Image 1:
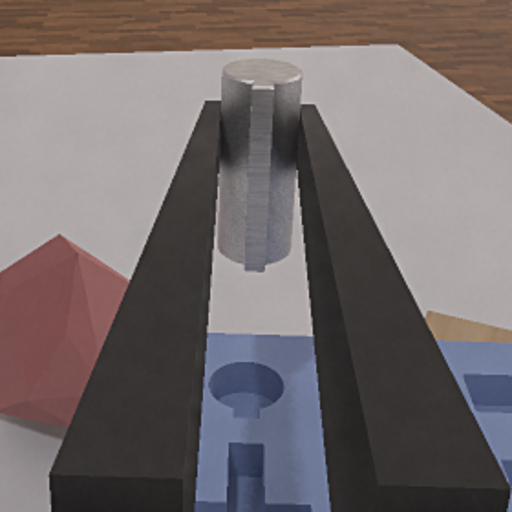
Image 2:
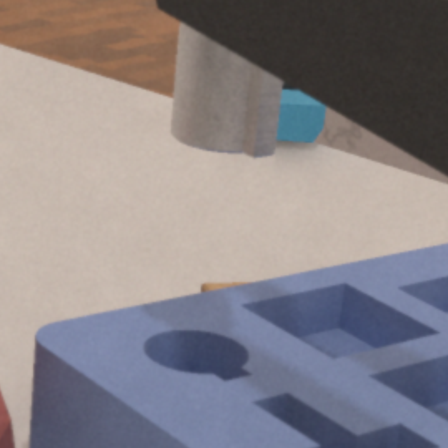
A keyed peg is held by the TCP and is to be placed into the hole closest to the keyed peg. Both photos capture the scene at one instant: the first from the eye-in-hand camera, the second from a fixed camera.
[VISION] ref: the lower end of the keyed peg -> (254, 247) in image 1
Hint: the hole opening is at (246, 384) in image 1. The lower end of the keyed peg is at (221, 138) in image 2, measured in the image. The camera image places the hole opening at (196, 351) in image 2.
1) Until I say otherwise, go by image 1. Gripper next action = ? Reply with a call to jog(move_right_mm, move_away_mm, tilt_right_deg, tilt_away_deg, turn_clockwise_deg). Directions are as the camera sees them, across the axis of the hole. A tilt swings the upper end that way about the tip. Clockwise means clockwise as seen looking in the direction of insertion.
jog(-0.3, 0.4, 0, 0, 0)

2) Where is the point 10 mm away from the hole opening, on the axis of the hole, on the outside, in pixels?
(247, 352)

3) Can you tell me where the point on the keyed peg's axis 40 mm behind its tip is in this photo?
(261, 84)

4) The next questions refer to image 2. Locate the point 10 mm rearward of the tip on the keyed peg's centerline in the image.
(226, 80)

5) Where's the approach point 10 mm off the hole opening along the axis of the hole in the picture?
(201, 299)

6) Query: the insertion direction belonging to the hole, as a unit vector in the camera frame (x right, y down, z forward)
[-0.09, 0.91, 0.41]

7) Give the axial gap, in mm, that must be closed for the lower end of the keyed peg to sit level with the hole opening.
39.7 mm

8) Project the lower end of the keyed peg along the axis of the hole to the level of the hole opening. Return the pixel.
(199, 351)

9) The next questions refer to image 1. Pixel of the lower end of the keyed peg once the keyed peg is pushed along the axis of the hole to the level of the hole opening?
(247, 386)
